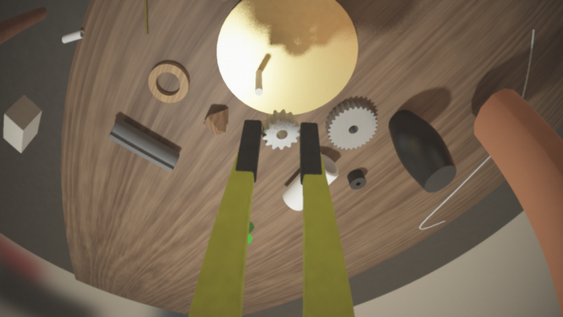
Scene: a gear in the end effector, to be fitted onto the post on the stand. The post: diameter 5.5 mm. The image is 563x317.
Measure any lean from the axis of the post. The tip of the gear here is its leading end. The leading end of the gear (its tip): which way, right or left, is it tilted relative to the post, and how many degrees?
Left, 6.8°

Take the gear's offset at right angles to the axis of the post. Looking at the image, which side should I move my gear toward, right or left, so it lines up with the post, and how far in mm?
Left, 10.9 mm

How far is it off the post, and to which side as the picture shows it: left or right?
10.9 mm to the right

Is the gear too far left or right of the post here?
right

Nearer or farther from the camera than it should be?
farther

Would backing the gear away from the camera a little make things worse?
Yes

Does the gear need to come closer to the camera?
Yes.
